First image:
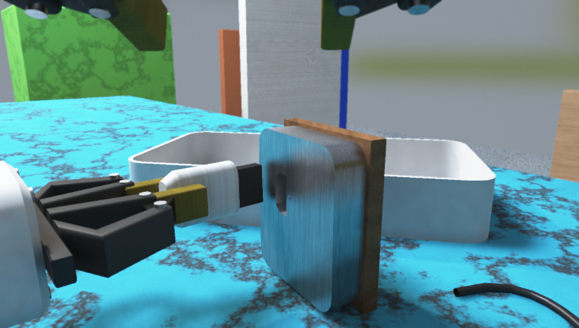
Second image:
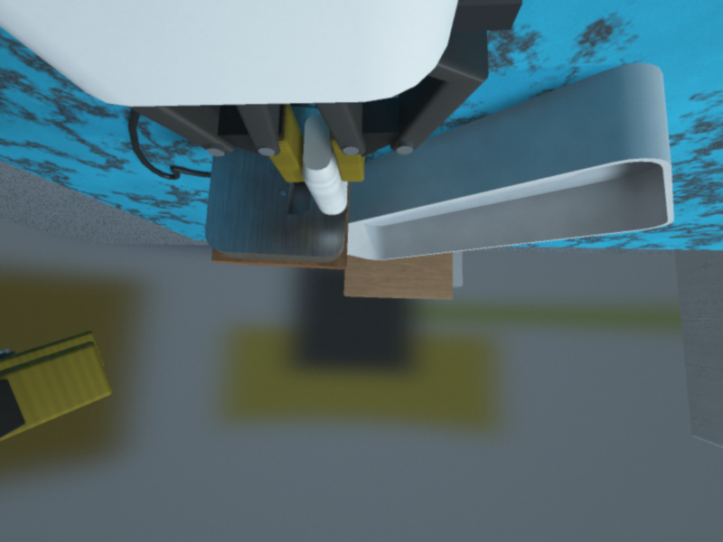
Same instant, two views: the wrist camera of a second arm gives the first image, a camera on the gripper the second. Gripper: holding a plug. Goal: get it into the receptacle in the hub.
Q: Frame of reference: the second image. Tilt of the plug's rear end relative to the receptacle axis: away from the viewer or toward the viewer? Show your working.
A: Tip at [337, 197]
30 mm back along its center line: [327, 169]
If it were straight, that would be at [337, 170]
The difference has a component of 2.4 px away from the viewer
At about 2.51 px/mm, that's 2.4 / 2.51 = 1.0 mm
Its rear end leans asin(1.0 / 30) = 2° that way, so its tip points toward the viewer
Answer: Away
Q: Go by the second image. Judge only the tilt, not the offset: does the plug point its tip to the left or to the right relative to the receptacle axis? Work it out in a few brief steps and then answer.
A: Tip at [337, 197]
30 mm back along its center line: [327, 169]
If it were straight, that would be at [337, 170]
The difference has a component of 10.3 px to the left
At about 2.63 px/mm, that's 10.3 / 2.63 = 3.9 mm
Its rear end leans asin(3.9 / 30) = 7° that way, so its tip points to the right
Answer: Right
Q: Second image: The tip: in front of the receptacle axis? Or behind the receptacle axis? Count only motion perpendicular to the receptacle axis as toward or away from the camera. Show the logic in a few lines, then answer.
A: The second image: tip at [337, 197], receptacle at [299, 194]
The first image: tip at [257, 181], receptacle at [280, 193]
Let g be the gap along the axis, d the offset away from the second image's camera, and s the offset to the right in the second image
s ≈ 17.3 mm
In the second image it looks -5.8 mm out along the axis: 0.36 g + 0.92 d - 0.13 s = -5.8
In the first image it looks 10.7 mm out along the axis: 0.88 g + 0.08 d + 0.47 s = 10.7
Solving: g = 3.4 mm, d = -5.2 mm
Answer: In front
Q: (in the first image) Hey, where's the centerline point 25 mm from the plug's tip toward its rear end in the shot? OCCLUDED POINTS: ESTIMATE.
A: [213, 191]
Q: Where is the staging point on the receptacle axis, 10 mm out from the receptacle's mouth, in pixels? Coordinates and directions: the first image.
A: [262, 196]
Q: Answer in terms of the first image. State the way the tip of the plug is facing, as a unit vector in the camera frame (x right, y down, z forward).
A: [0.78, -0.16, 0.61]
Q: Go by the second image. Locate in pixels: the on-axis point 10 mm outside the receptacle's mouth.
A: [297, 186]
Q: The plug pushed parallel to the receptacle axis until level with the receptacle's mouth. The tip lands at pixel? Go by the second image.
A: [337, 200]
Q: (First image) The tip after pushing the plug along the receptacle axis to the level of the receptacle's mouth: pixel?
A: [263, 180]
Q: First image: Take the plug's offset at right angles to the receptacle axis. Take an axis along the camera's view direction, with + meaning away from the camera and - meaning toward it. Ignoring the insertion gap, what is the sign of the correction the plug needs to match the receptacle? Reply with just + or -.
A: -
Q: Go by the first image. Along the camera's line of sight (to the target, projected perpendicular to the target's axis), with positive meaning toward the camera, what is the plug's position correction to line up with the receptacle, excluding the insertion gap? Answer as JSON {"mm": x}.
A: {"mm": 16.3}
